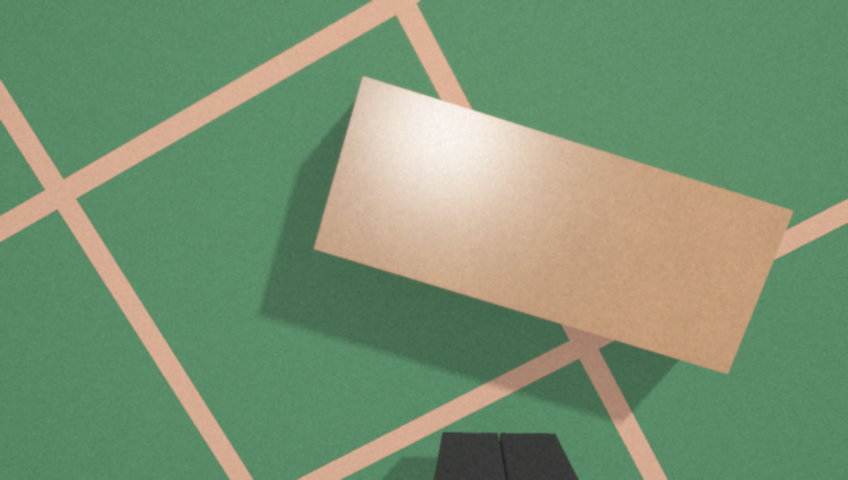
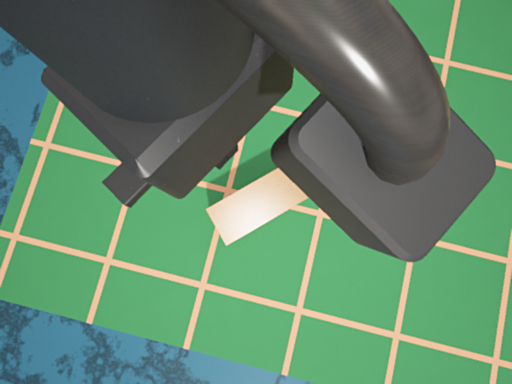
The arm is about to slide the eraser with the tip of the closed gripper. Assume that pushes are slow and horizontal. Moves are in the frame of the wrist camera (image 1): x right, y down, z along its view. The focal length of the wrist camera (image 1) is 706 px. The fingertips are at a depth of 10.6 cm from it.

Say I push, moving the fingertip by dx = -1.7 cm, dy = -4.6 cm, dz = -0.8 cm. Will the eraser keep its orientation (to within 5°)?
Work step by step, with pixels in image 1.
The push goes from [498, 459] to [379, 145].
In image 1, it goes mostly up.
The center of mass is at [544, 222].
The push's line passes left of the center of mass.
Pushing up, left of the center of mass, turns it clockwise.
Answer: No

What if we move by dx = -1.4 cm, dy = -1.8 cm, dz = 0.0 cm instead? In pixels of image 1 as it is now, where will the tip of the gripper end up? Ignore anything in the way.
[403, 341]
